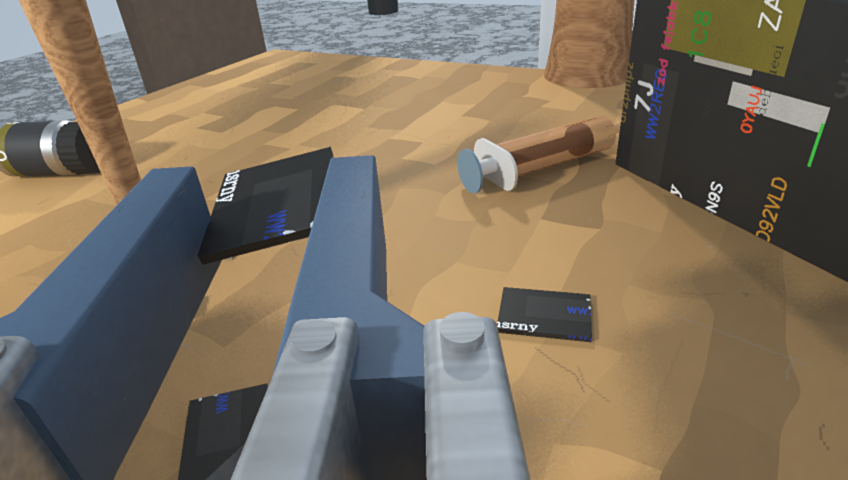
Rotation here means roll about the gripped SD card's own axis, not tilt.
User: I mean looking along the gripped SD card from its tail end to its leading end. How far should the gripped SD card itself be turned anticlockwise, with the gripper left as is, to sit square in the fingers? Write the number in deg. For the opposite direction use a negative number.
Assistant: -8.6
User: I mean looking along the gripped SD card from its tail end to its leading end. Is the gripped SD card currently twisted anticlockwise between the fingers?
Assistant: yes
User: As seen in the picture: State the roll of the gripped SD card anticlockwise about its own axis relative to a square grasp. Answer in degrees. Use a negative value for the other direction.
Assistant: +8.6
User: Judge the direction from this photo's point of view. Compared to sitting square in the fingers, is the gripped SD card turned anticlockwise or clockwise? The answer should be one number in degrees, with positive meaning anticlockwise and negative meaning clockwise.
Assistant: +8.6
